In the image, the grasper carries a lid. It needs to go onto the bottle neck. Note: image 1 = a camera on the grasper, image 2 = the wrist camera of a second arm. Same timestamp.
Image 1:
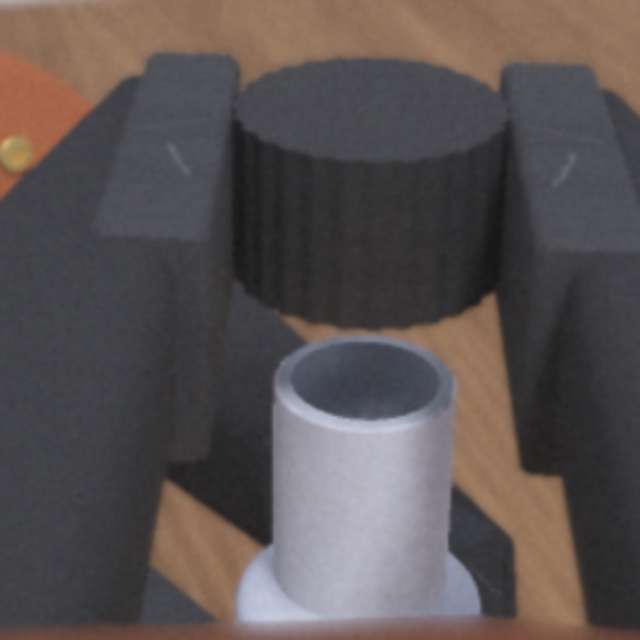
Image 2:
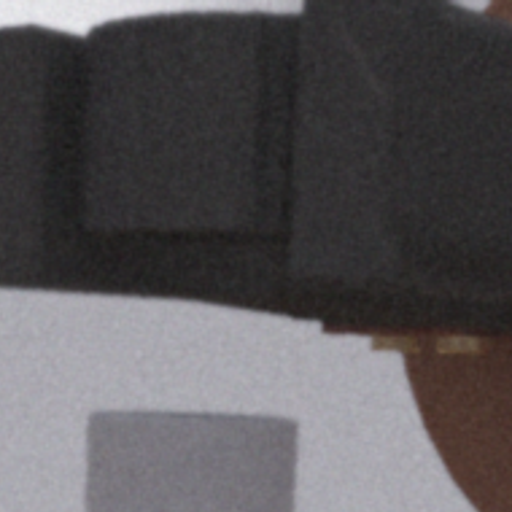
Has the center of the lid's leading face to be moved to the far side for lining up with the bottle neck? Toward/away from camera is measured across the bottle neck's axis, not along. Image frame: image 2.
no
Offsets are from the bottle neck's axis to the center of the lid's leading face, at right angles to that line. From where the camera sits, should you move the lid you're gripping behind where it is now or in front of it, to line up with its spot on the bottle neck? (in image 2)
In front
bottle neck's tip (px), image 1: [365, 379]
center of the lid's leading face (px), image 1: [366, 265]
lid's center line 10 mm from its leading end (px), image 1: [370, 137]
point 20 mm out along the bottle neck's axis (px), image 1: [372, 138]
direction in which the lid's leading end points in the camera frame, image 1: [-0.01, 0.92, 0.39]
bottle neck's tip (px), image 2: [193, 414]
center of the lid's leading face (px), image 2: [227, 238]
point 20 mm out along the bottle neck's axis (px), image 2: [204, 92]
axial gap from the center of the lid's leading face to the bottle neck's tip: 11.3 mm
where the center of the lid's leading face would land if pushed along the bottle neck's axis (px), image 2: [220, 414]
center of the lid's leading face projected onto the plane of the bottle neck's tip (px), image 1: [362, 400]
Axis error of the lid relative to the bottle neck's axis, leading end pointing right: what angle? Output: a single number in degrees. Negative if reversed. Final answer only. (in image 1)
0
